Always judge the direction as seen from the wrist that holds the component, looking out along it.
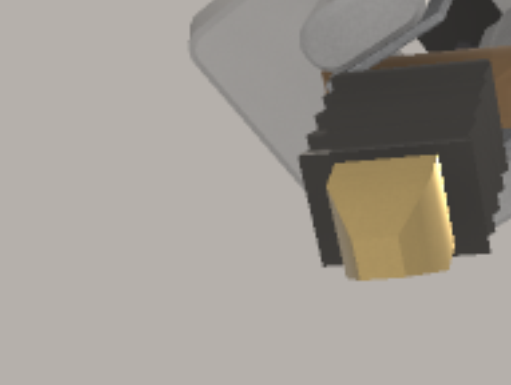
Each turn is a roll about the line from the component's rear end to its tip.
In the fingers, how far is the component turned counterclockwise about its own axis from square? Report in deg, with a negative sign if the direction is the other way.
28
